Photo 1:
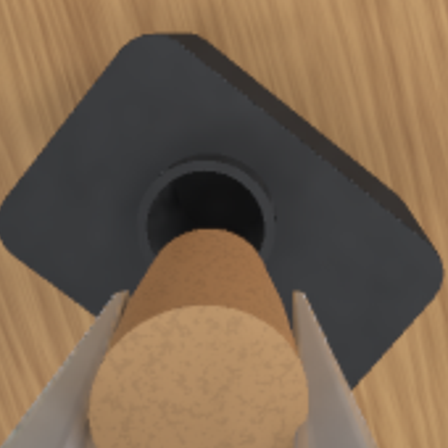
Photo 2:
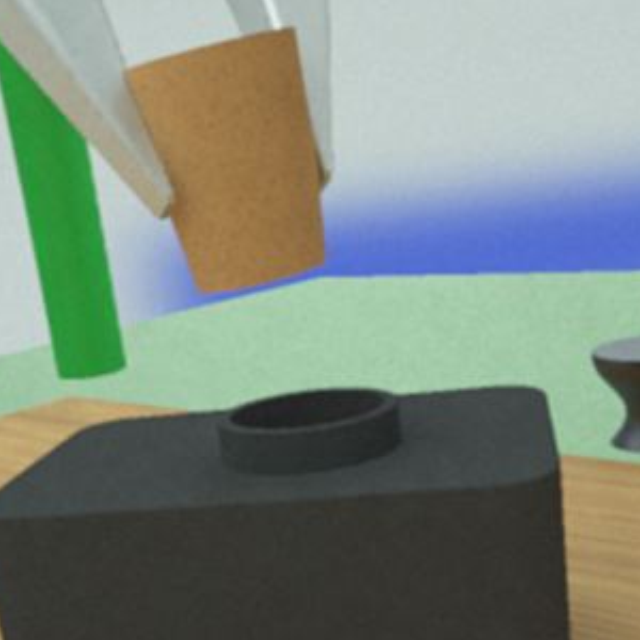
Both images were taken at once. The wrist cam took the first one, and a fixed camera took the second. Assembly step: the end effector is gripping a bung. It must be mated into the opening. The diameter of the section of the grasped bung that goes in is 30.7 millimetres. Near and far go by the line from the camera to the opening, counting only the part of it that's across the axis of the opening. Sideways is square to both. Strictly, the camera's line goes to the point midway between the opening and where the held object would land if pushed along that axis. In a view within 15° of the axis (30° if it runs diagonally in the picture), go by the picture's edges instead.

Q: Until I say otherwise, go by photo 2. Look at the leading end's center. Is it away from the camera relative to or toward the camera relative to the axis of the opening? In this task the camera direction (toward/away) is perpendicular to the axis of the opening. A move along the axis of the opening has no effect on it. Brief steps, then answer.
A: Photo 2: leading end at (261, 274), opening at (306, 408)
Photo 1: leading end at (207, 286), opening at (205, 228)
Let g be the gap along the axis, d the offset away from photo 2's camera, and s the offset to the right in photo 2
s ≈ -5.5 mm
In photo 2 it looks 27.1 mm out along the axis: 0.98 g + 0.22 d = 27.1
In photo 1 it looks 11.2 mm out along the axis: 0.35 g + 0.93 d - 0.08 s = 11.2
Solving: g = 27.4 mm, d = 1.3 mm
Final answer: Away
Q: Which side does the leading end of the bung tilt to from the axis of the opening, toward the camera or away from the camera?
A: Away
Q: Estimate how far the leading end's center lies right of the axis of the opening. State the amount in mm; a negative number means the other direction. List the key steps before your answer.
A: Leading end at (261, 274), opening at (306, 408)
Gap along the axis ≈ 27.6 mm
Pushed straight in, it lands at (279, 410)
Its miss has a component of 27.1 px left
Scale that way ≈ 4.95 px/mm
Offset = 27.1 / 4.95 = 5.5 mm
Final answer: -5.5
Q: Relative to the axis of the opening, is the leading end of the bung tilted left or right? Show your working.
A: Leading end at (261, 274)
30 mm back along its center line: (224, 117)
If it were straight, that would be at (240, 113)
The difference has a component of 16.5 px left
At about 5.34 px/mm, that's 16.5 / 5.34 = 3.1 mm
Its rear end leans asin(3.1 / 30) = 6° that way, so its leading end points right
Final answer: Right
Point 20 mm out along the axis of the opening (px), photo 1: (193, 257)
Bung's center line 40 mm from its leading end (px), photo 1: (201, 399)
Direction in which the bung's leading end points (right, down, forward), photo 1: [-0.11, -0.13, 0.98]
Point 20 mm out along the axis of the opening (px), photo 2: (294, 309)
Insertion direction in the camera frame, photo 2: [0.13, 0.95, 0.29]
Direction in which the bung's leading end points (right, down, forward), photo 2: [0.23, 0.92, 0.32]
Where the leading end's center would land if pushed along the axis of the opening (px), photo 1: (222, 241)
